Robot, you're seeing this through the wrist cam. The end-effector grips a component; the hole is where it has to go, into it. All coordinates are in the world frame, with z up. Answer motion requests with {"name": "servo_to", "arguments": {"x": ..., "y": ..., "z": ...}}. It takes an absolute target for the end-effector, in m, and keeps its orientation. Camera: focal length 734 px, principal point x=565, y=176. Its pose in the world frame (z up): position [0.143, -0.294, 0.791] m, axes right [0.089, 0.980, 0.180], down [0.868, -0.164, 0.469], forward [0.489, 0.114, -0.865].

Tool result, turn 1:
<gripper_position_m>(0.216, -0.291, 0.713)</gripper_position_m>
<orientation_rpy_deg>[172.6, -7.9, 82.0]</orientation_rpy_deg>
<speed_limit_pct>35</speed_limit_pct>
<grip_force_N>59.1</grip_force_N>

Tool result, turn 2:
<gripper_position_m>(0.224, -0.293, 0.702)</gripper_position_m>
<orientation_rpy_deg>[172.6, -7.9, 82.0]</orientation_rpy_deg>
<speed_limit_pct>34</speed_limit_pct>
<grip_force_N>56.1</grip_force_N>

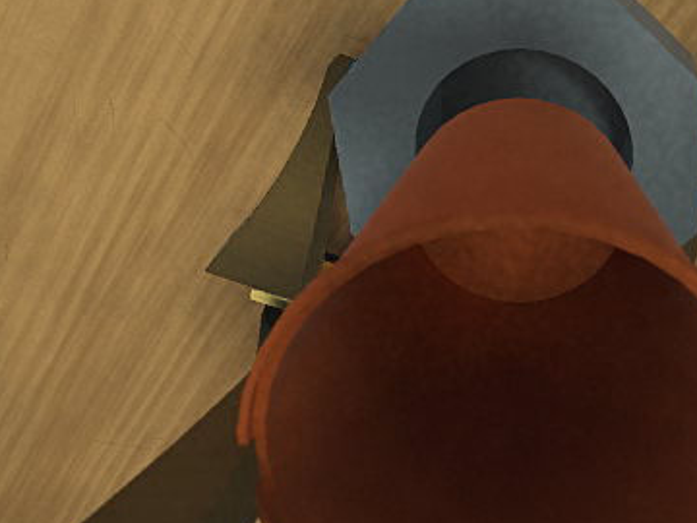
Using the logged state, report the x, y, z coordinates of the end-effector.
(0.224, -0.293, 0.702)
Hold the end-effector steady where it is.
{"name": "servo_to", "arguments": {"x": 0.224, "y": -0.293, "z": 0.702}}
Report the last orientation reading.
[172.6, -7.9, 82.0]
